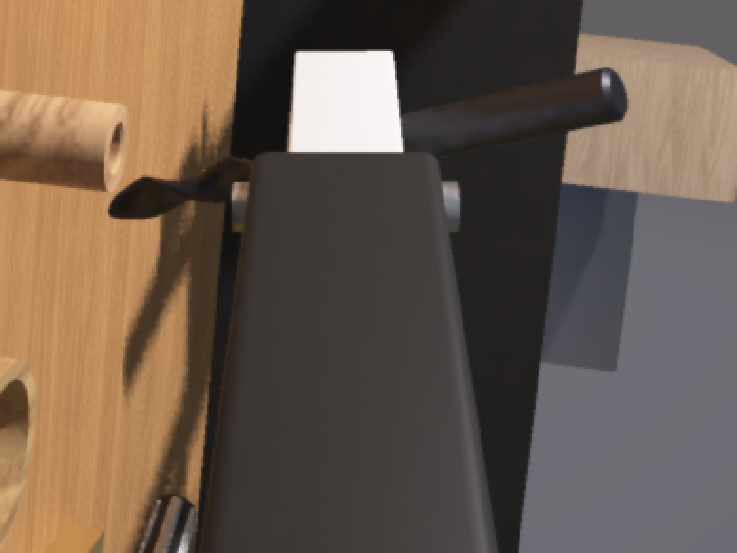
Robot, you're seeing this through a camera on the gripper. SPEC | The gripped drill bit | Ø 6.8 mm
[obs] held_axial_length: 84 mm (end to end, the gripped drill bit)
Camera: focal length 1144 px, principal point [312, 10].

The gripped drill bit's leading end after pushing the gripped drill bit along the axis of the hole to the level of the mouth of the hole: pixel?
[99, 200]
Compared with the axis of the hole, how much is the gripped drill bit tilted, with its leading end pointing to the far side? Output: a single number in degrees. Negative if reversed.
32
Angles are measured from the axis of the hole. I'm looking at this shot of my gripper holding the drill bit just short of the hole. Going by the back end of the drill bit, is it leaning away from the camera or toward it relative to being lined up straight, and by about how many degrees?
Toward the camera, 32°
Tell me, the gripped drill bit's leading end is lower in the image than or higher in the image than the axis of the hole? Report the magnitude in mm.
lower, 8.7 mm
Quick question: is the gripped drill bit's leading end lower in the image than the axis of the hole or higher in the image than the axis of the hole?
lower
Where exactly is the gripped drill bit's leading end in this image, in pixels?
[120, 202]
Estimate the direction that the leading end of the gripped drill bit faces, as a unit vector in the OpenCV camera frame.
[-0.81, 0.25, 0.54]
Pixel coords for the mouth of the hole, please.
[116, 148]
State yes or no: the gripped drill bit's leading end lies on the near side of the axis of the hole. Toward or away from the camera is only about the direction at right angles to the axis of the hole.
yes
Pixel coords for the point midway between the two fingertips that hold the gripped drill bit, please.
[344, 138]
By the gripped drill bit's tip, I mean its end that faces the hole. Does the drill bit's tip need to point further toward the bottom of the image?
No
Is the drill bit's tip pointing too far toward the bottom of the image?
Yes
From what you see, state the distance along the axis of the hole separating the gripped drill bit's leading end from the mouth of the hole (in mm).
3.5 mm
